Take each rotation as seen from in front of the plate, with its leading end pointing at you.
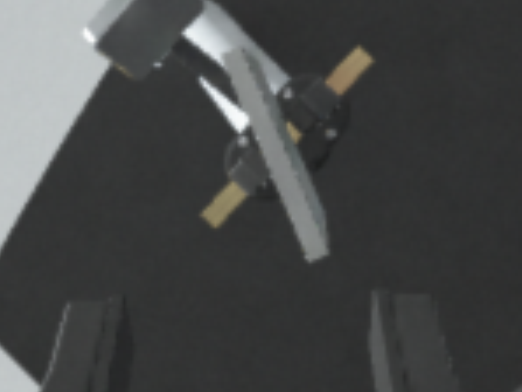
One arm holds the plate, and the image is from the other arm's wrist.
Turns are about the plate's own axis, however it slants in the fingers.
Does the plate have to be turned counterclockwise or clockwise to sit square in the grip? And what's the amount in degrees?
24 degrees counterclockwise
